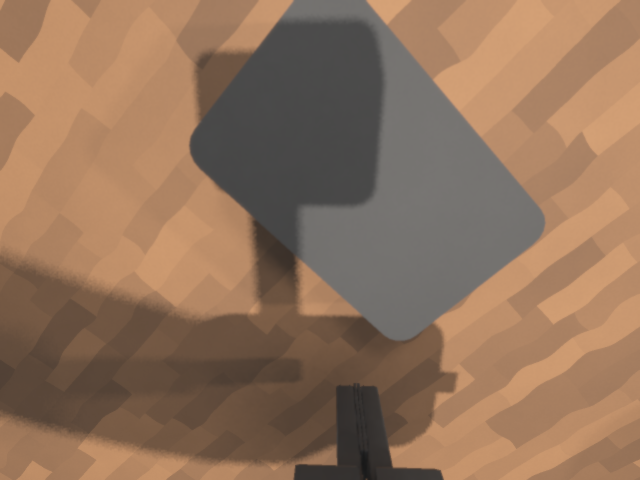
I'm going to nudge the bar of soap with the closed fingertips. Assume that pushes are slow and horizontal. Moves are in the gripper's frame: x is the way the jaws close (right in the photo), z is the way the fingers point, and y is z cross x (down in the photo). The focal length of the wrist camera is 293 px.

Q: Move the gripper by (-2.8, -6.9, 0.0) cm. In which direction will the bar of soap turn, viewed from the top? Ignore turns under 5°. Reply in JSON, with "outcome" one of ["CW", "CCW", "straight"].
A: {"outcome": "CW"}
